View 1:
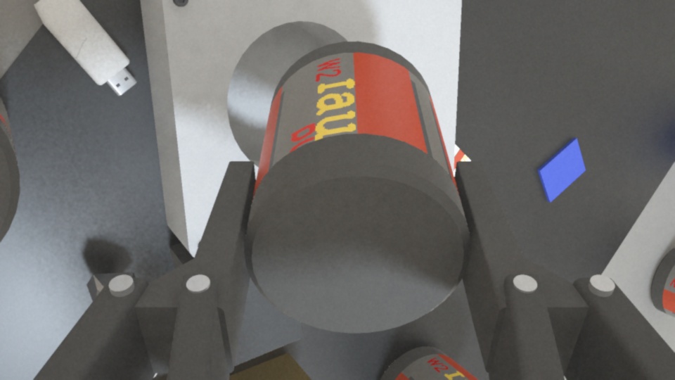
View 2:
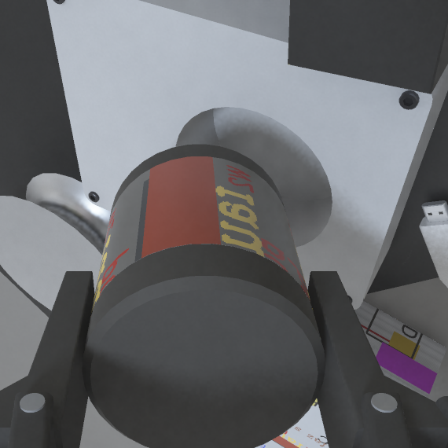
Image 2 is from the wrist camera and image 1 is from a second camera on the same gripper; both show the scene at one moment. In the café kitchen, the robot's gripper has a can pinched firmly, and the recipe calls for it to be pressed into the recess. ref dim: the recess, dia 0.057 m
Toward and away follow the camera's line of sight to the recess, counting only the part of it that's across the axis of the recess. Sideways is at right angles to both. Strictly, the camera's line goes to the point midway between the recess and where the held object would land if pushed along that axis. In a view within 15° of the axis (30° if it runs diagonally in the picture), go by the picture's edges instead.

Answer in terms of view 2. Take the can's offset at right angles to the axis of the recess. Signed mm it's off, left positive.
5.8 mm
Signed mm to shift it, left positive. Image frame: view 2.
-5.8 mm
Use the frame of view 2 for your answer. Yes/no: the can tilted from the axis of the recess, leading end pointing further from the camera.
Yes
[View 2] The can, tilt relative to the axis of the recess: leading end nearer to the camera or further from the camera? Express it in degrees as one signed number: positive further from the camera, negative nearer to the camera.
+29
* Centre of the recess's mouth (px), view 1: (302, 102)
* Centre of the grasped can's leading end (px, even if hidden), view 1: (351, 116)
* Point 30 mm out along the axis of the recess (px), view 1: (344, 116)
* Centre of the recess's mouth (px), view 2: (249, 184)
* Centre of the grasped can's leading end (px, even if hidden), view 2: (197, 224)
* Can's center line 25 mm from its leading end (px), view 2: (199, 268)
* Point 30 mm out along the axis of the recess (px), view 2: (206, 243)
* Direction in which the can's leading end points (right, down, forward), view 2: [0.00, -0.59, 0.81]
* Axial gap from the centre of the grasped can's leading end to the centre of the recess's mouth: 25.3 mm
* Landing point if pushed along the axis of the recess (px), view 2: (234, 175)
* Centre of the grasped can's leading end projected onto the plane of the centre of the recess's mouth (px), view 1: (316, 104)
